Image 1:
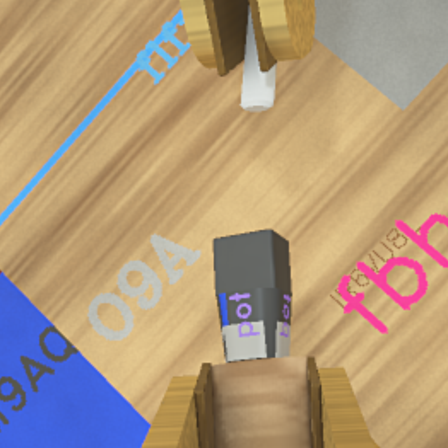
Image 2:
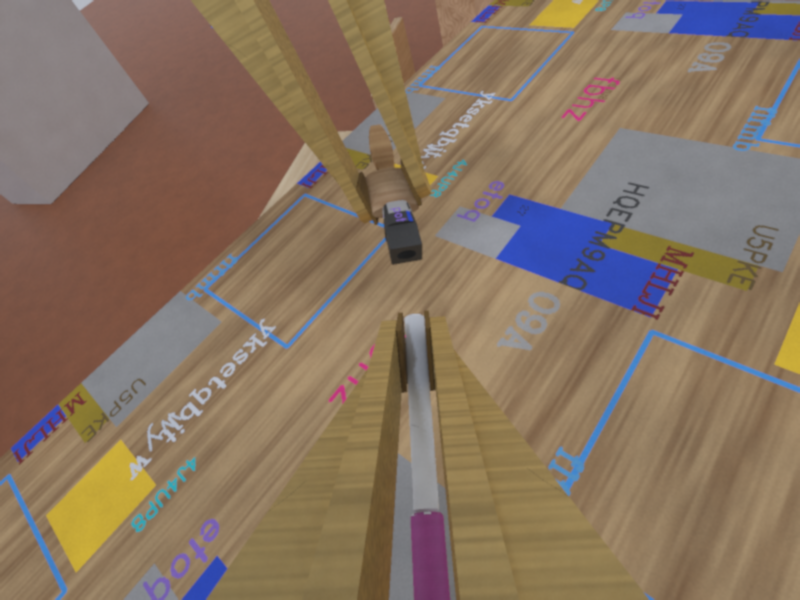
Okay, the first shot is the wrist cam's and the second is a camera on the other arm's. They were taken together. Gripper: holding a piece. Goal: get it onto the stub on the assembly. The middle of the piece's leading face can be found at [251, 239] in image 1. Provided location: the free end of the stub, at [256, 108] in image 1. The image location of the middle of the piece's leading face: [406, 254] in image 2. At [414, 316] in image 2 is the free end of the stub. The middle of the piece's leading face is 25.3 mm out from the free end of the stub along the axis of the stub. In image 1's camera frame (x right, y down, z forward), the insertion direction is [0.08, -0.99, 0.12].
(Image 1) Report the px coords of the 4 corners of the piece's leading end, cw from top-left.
[211, 238], [271, 227], [289, 240], [232, 250]
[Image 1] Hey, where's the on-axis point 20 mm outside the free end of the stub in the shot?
[247, 212]
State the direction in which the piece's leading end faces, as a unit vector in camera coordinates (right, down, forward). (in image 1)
[-0.05, -0.99, 0.16]
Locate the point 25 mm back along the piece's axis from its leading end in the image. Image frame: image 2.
[394, 206]
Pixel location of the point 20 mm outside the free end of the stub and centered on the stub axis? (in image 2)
[411, 267]
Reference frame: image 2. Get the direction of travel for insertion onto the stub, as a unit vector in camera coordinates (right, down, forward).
[0.04, 0.83, -0.56]
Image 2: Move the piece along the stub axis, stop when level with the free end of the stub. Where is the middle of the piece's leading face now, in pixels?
[410, 315]
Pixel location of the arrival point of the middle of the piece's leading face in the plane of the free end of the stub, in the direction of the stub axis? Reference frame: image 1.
[262, 106]
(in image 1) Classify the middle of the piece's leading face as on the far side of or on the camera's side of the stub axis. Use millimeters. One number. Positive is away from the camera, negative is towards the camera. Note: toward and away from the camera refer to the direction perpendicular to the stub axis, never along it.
-1.1
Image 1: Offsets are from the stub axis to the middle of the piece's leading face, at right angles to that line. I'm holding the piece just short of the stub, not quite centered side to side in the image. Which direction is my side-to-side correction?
Leftward.
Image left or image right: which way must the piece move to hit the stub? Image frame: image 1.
Image left
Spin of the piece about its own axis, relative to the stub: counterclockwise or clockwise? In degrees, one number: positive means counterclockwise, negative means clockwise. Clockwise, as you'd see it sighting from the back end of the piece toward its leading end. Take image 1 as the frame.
2
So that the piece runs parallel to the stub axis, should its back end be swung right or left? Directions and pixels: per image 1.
left
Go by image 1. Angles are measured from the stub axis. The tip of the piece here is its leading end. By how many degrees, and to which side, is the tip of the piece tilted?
8° to the left
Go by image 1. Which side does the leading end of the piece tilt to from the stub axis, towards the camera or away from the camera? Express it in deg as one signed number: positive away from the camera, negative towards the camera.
3
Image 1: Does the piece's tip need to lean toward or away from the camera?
It needs to lean toward the camera.
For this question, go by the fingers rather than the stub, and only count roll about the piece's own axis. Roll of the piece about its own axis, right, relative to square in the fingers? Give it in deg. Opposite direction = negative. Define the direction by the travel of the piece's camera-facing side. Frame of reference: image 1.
-20
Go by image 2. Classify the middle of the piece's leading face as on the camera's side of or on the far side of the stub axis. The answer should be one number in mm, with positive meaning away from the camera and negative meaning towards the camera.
-0.6
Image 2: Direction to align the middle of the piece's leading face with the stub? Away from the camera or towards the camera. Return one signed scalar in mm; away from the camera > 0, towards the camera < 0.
0.6
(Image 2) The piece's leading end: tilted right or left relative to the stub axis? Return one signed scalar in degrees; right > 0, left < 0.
8
